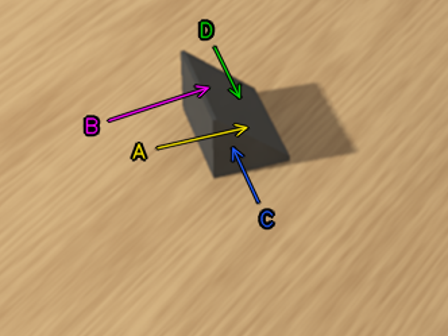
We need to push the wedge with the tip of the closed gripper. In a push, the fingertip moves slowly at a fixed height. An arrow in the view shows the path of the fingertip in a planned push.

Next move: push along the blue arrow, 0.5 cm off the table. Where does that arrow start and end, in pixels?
From (258, 202) to (233, 148)

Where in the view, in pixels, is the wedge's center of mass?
(224, 116)

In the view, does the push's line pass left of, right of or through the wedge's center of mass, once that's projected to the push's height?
Through it

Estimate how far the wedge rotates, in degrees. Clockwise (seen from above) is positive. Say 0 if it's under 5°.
0
